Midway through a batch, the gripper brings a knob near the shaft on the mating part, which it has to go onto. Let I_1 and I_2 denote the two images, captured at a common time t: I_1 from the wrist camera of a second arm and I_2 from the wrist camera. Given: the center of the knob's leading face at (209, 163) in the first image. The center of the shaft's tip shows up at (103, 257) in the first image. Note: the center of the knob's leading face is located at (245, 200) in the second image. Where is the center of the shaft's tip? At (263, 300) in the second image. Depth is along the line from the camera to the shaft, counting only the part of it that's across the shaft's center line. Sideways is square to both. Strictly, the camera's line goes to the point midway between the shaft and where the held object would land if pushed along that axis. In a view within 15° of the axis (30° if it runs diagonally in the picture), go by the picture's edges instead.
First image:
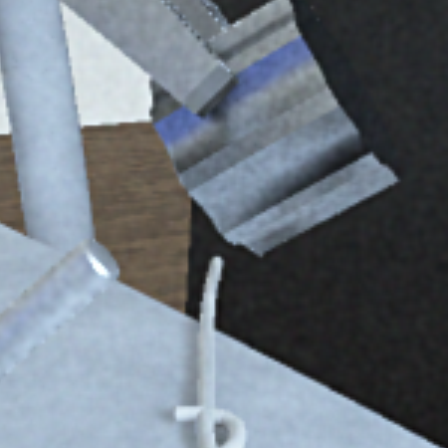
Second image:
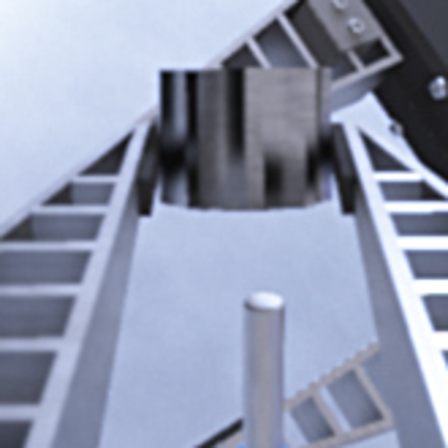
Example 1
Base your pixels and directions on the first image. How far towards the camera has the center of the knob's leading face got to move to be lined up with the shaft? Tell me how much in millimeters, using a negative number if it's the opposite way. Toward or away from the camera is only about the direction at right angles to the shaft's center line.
4

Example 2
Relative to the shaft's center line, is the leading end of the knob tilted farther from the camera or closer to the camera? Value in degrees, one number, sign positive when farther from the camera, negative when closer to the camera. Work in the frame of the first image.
6

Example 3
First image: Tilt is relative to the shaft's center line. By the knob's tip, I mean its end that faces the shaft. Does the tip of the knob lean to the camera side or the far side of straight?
It leans to the far side, by 6°.

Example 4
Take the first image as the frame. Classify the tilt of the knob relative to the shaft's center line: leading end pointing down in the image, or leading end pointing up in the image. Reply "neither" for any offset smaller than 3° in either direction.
Up

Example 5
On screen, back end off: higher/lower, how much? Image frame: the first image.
Lower, 8°
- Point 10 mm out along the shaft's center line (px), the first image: (155, 213)
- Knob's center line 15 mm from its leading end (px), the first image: (299, 111)
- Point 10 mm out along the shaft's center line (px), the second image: (263, 247)
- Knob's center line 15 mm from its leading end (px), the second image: (244, 113)
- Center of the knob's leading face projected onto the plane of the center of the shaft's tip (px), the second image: (245, 307)
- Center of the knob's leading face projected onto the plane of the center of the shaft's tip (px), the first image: (108, 248)

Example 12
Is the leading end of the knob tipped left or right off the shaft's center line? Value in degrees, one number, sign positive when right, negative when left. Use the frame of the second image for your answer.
0
